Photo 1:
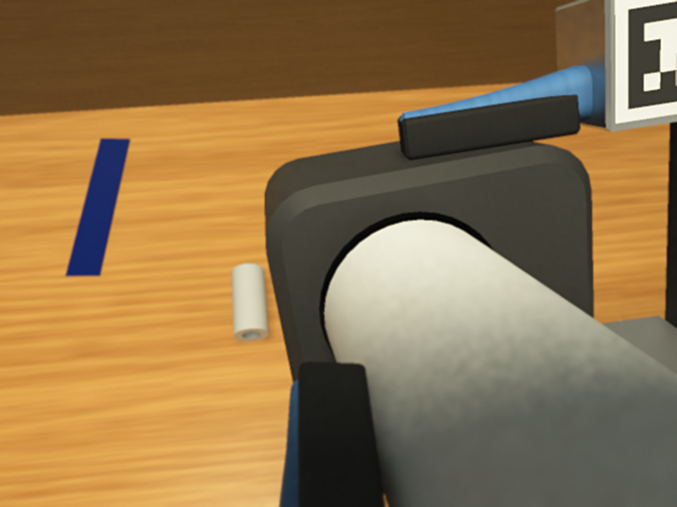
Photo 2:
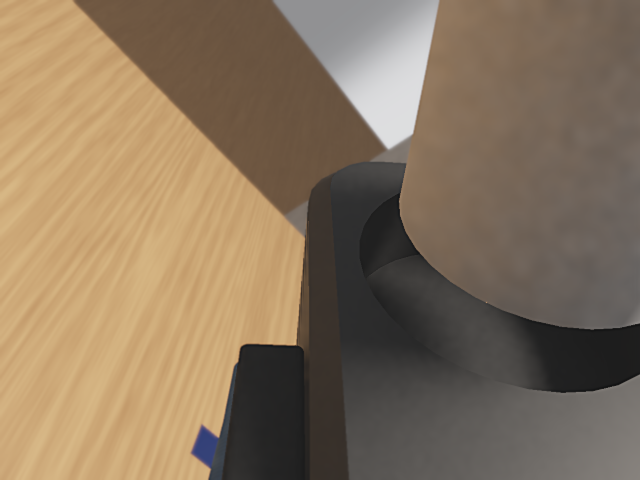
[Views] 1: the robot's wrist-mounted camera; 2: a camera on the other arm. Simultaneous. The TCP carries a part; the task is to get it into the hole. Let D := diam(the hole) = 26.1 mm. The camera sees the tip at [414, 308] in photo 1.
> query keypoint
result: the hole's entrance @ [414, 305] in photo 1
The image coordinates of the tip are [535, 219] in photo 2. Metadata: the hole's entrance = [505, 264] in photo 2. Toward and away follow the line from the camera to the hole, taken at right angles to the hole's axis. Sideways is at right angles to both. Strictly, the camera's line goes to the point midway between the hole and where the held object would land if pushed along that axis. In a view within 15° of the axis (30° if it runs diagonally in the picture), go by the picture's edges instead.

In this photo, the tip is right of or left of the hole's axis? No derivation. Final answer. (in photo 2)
right

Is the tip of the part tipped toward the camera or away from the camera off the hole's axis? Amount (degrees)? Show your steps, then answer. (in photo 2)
If it were straight, the part would be seen about 58° from end-on
It's seen about 55° from end-on
Its tail end leans 58 - 55 = 3° toward the camera, so its tip points away from the camera
=> away, 3 deg

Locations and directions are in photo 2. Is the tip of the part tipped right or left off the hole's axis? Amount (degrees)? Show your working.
Tip at [535, 219]
10 mm back along its center line: [582, 113]
If it were straight, that would be at [584, 110]
The difference has a component of 0.8 px left
At about 14.88 px/mm, that's 0.8 / 14.88 = 0.1 mm
Its tail end leans asin(0.1 / 10) = 1° that way, so its tip points right
=> right, 1 deg

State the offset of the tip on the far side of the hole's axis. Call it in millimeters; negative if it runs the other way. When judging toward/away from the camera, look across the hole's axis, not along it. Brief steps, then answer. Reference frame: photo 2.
Photo 2: tip at [535, 219], hole at [505, 264]
Photo 1: tip at [414, 308], hole at [414, 305]
Let g be the gap along the axis, d the offset away from photo 2's camera, and s the offset to the right in photo 2
s ≈ 0.8 mm
In photo 2 it looks 4.4 mm out along the axis: 0.8 g + 0.6 d - 0.01 s = 4.4
In photo 1 it looks 0.3 mm out along the axis: 0.45 g - 0.75 d - 0.49 s = 0.3
Solving: g = 4.3 mm, d = 1.6 mm
=> 1.6
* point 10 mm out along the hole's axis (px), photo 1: [436, 336]
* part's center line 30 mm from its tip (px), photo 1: [533, 461]
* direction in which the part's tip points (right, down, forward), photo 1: [-0.18, -0.30, 0.94]
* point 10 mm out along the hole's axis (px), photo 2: [547, 167]
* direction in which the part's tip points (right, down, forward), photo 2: [-0.06, 0.74, 0.67]
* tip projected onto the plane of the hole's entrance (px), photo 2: [519, 257]
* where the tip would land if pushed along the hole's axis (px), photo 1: [405, 296]

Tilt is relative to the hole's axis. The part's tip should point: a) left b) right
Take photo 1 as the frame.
b

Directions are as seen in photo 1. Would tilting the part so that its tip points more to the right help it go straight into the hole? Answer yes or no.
yes

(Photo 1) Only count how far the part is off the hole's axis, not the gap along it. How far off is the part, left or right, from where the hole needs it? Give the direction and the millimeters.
1.3 mm left
